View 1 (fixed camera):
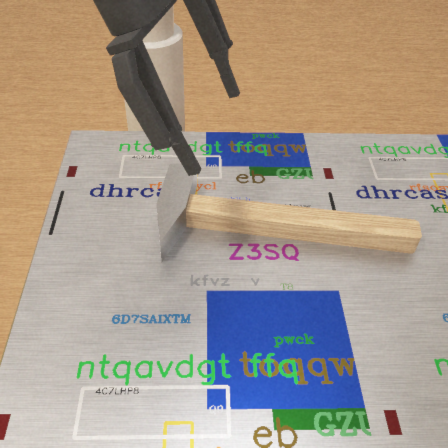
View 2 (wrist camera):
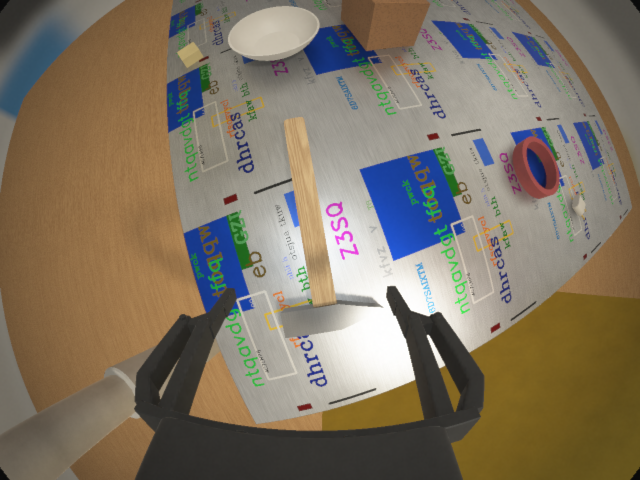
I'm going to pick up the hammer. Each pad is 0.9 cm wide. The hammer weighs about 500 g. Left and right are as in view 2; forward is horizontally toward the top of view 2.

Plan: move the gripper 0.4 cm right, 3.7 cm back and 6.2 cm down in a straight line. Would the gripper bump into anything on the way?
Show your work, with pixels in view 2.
Path of the gripper's tip: (309, 294) to (318, 324)
Height above the table: 9.7 cm to 3.5 cm
Nothing is in the way.
Answer: No.
